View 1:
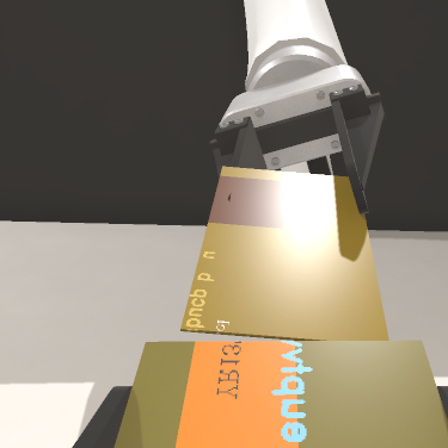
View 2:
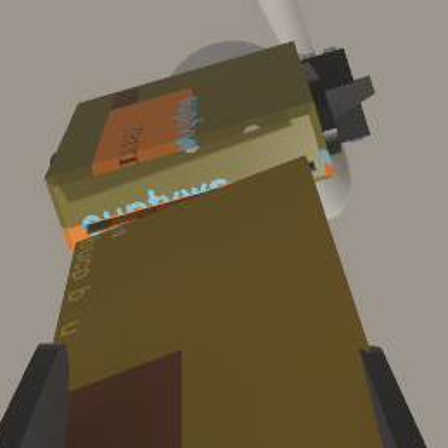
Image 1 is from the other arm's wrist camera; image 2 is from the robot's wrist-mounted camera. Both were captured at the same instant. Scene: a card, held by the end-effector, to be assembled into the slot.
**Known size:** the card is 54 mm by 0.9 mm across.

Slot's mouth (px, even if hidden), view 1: [288, 351]
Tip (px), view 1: [285, 339]
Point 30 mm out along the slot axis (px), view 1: [286, 272]
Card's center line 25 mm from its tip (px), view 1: [287, 274]
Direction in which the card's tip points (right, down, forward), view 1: [-0.02, 0.36, -0.93]
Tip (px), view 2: [190, 200]
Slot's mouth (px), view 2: [199, 197]
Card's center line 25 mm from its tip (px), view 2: [192, 267]
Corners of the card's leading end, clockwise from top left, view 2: [81, 239], [299, 156], [300, 160], [83, 243]
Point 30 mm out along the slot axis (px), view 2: [196, 272]
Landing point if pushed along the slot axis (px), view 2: [192, 182]
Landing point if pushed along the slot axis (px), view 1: [285, 364]
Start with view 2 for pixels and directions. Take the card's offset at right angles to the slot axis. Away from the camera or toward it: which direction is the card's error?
Toward the camera.
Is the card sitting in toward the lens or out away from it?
in
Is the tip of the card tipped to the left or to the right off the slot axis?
Left
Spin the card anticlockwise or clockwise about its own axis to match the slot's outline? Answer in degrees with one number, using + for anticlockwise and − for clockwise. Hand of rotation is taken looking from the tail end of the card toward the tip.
-5
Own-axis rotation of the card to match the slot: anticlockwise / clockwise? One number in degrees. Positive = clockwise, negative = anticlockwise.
5
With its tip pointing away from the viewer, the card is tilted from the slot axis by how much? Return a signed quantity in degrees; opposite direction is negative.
-1
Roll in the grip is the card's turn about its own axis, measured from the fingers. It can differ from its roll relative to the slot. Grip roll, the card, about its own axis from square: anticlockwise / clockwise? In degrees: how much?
22° anticlockwise
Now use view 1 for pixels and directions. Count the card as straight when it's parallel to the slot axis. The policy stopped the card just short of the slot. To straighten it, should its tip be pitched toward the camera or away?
Its tip should be pitched toward the camera.
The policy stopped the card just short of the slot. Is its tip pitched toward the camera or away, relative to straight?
Its tip is pitched away from the camera.
